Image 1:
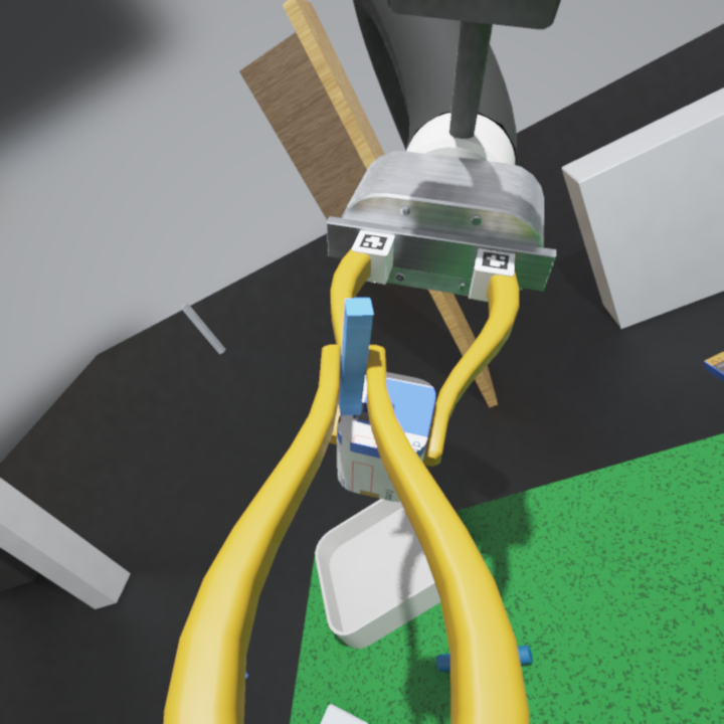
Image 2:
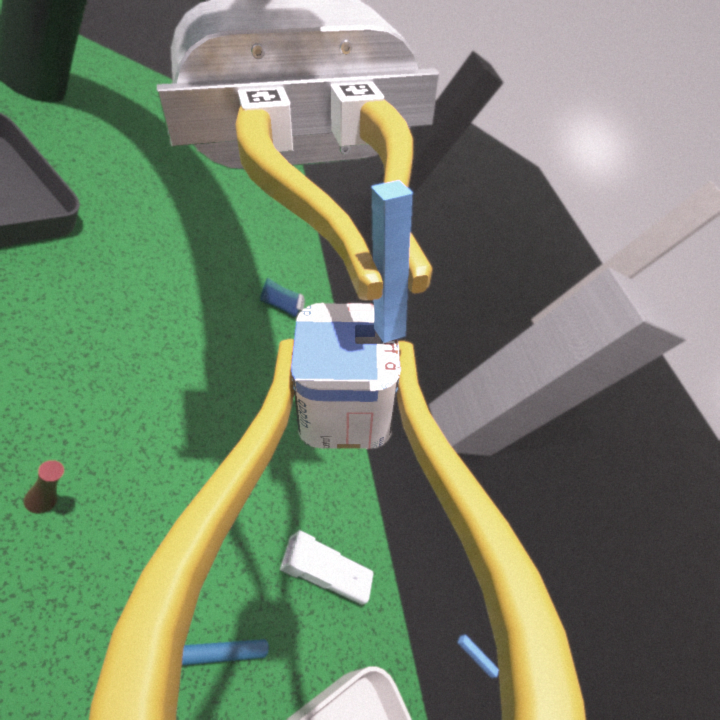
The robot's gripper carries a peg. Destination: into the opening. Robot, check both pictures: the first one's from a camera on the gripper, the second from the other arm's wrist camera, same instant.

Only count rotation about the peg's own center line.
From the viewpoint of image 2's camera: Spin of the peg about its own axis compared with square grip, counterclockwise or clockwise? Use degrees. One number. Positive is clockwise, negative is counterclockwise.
-7
